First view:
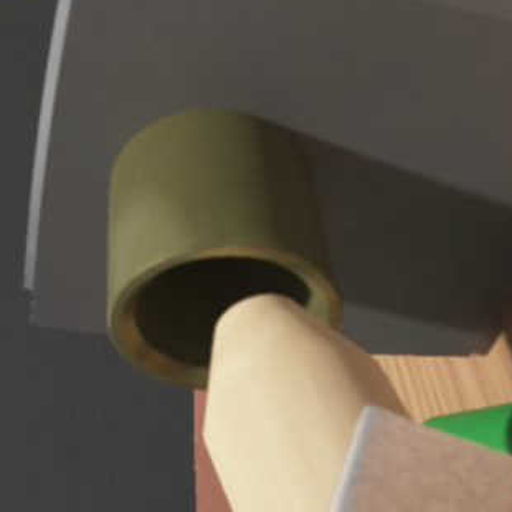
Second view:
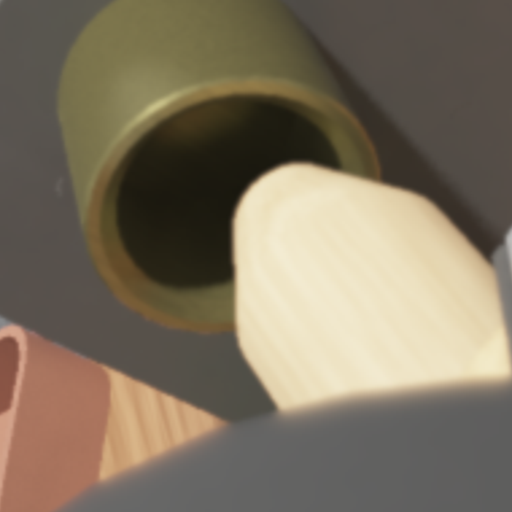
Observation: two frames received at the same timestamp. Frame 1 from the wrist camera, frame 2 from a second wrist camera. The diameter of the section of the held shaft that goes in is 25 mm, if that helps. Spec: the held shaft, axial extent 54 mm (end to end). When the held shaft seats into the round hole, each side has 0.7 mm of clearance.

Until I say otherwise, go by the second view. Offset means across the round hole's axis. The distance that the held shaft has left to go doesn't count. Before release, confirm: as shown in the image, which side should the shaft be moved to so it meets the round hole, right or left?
Left
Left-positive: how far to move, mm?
5.3 mm
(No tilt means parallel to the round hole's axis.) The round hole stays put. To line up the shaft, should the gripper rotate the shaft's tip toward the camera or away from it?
Rotate the tip 7.1° away from the camera.
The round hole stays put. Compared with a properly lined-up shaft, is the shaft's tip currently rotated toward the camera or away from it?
The tip is rotated 7.1° toward the camera.
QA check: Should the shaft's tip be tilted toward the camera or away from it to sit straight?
The tip should be tilted 7.1° away from the camera.
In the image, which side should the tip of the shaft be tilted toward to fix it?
Right
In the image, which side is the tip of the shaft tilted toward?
Left
